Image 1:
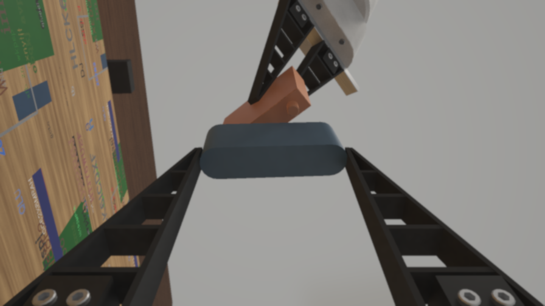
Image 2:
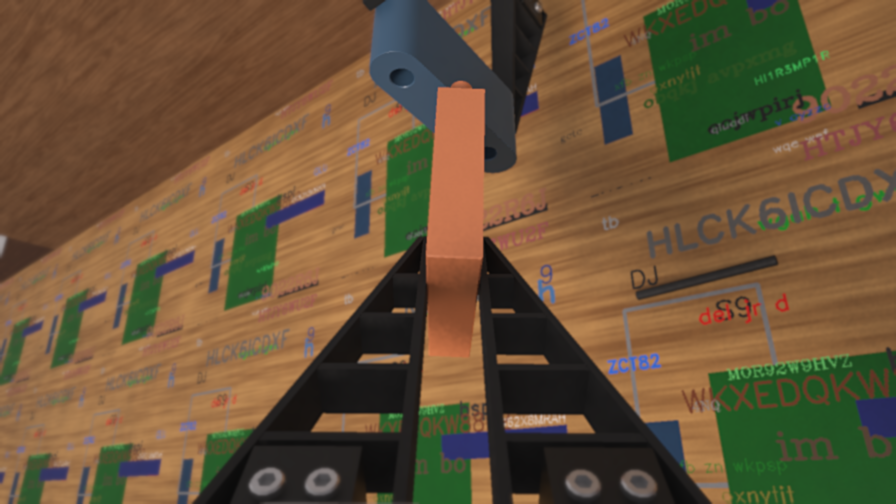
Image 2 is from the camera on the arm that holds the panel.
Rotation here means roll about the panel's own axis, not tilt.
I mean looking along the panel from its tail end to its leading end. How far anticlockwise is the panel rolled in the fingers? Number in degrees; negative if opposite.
-1
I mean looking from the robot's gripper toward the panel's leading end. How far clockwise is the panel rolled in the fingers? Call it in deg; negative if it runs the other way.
1
